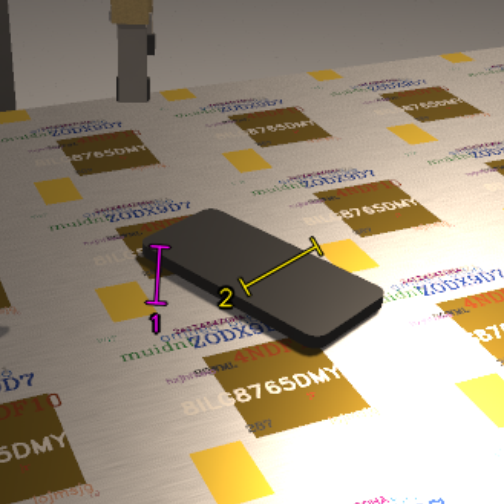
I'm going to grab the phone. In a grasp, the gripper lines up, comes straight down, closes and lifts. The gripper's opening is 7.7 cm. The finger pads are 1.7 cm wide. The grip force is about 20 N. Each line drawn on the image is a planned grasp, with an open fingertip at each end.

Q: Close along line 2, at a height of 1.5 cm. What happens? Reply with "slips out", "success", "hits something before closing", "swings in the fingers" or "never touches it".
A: never touches it
